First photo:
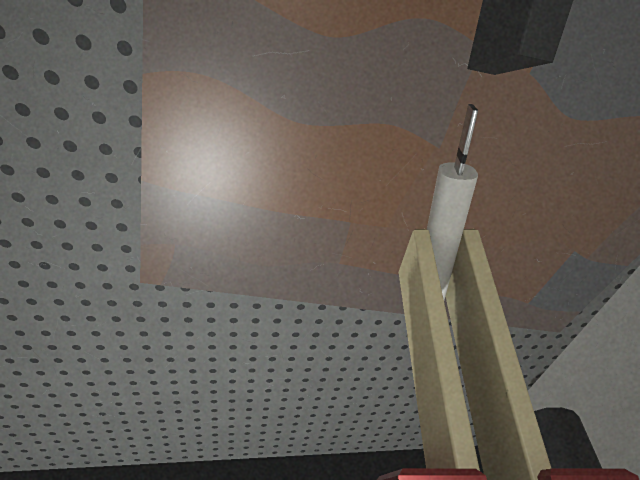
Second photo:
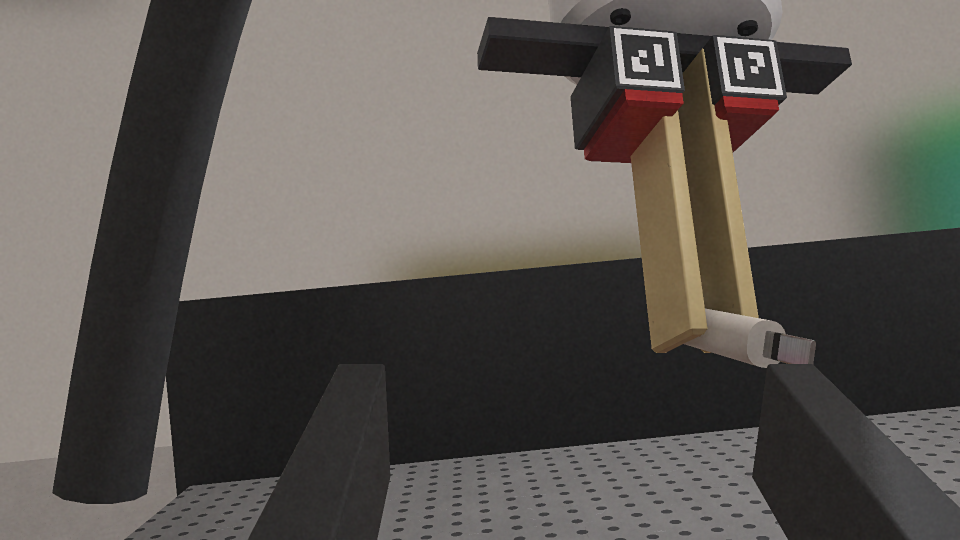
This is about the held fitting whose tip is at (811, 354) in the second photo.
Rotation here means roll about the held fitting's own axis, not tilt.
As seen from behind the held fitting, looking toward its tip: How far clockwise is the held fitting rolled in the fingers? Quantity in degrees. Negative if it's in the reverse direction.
-6

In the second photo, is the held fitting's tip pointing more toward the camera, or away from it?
toward
